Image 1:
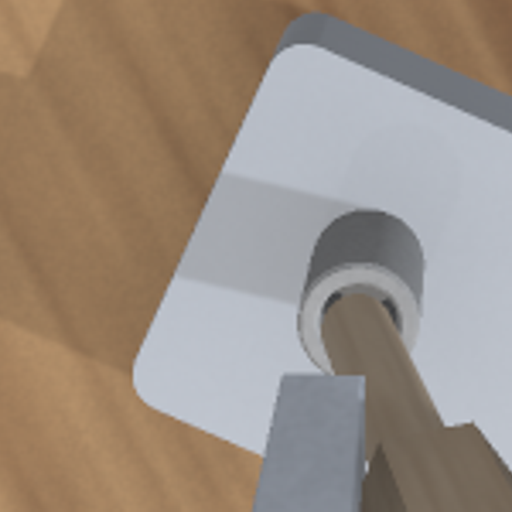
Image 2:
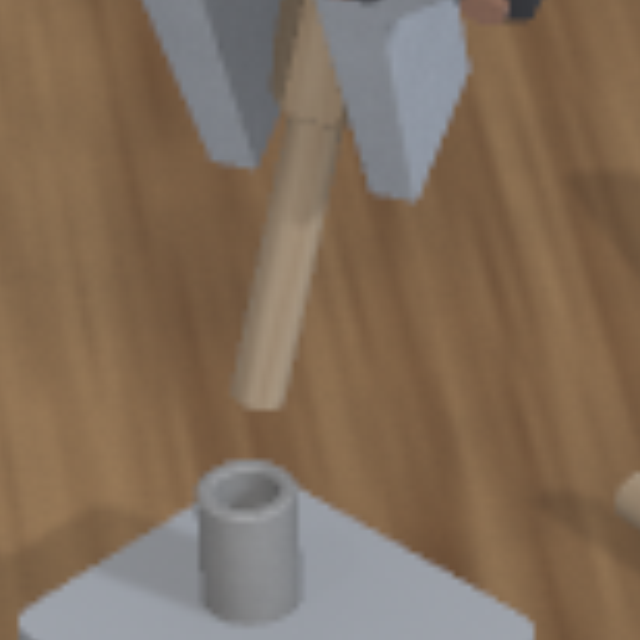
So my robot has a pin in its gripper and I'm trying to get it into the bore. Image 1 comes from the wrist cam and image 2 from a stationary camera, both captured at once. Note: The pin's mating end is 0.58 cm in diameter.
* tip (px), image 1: (356, 329)
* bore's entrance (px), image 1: (358, 324)
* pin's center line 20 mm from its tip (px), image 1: (393, 414)
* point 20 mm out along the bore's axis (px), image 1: (342, 425)
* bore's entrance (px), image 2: (246, 487)
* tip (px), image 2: (258, 394)
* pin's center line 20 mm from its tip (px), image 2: (290, 239)
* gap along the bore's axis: 9.9 mm
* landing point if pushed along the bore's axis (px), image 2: (261, 469)
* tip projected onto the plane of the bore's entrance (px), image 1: (363, 284)
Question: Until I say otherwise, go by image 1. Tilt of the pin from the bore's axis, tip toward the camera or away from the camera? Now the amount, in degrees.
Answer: 6 degrees away
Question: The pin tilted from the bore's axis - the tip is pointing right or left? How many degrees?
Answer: 10 degrees left
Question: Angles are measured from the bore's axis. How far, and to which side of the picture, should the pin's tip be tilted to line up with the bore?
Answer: 10° to the right
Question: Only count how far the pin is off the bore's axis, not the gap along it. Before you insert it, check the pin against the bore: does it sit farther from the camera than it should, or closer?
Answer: Closer
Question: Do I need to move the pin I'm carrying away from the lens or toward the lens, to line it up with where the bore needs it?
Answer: I need to move it away from the lens.
